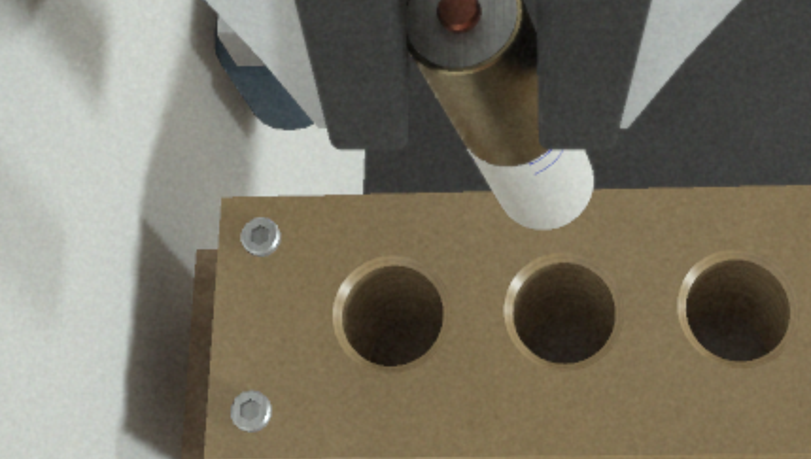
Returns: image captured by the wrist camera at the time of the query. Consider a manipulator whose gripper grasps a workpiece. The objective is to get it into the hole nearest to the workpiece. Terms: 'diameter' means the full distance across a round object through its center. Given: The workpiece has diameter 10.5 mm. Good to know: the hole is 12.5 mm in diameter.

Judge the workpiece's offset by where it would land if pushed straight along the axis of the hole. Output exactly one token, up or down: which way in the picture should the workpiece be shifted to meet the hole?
down
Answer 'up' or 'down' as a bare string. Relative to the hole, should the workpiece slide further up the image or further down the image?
down
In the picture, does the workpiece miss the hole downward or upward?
It misses upward in the picture.
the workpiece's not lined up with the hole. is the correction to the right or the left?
to the right
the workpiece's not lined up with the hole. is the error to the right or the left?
to the left
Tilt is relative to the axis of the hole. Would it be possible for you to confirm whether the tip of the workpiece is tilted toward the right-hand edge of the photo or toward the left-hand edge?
It is tilted toward the right-hand edge.
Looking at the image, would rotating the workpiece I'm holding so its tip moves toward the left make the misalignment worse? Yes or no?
No
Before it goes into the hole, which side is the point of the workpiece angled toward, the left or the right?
It's angled toward the right.
